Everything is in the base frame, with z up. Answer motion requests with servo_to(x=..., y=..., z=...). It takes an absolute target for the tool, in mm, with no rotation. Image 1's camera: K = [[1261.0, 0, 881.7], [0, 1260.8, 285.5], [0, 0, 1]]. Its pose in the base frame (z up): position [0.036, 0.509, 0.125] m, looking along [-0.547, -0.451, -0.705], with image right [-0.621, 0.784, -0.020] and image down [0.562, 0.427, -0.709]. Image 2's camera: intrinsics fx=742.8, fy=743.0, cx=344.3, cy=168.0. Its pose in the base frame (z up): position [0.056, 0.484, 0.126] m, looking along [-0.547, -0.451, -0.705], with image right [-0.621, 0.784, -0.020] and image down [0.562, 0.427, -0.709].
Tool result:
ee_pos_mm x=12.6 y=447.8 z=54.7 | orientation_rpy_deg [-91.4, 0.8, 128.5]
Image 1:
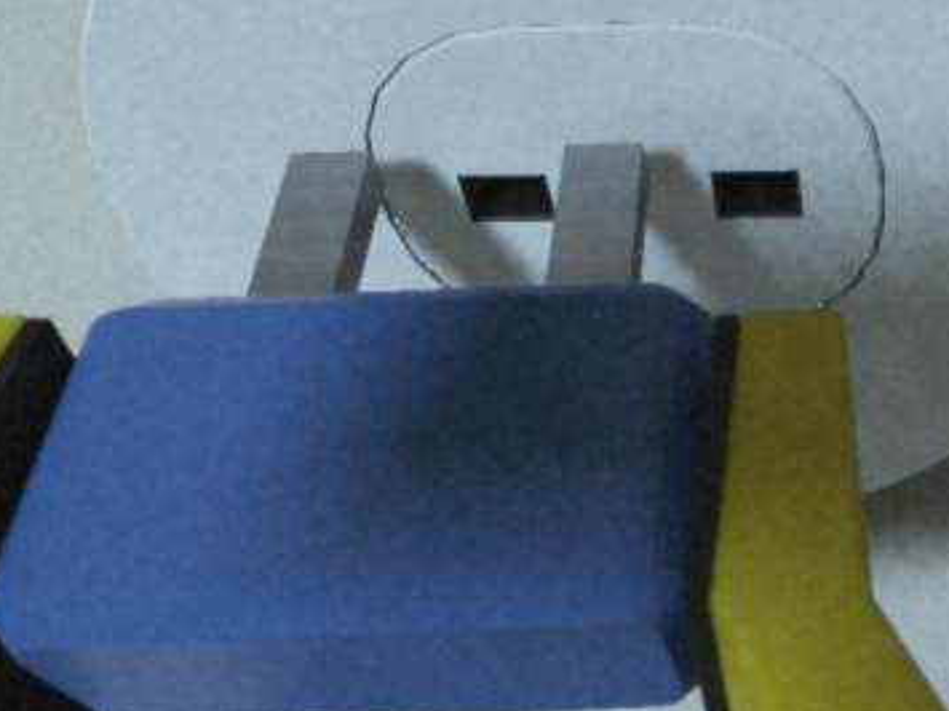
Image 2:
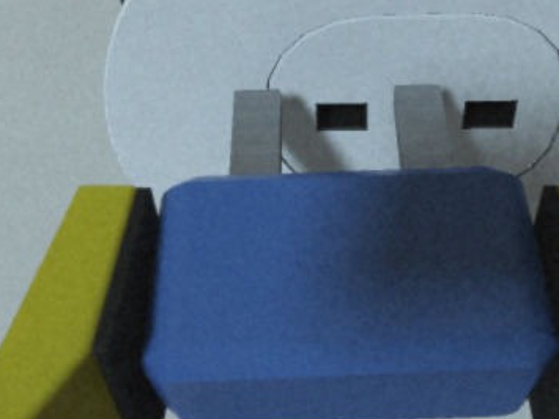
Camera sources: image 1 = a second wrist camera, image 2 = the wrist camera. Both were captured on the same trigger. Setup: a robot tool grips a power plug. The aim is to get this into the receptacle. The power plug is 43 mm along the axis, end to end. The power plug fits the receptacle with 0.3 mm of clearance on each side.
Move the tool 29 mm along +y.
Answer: servo_to(x=12.6, y=476.8, z=54.7)
